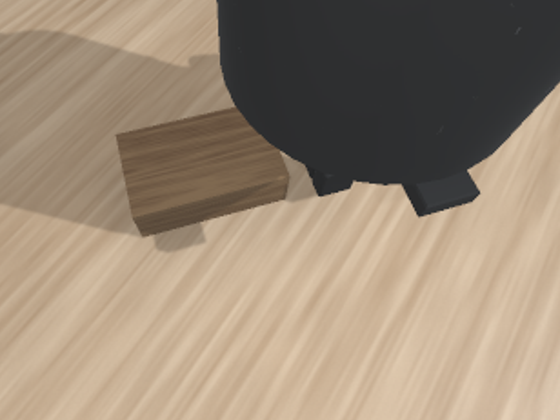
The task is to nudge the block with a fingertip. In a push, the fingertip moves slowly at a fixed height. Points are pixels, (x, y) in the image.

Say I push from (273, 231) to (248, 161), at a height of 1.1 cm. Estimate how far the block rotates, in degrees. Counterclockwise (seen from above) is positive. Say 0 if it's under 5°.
30
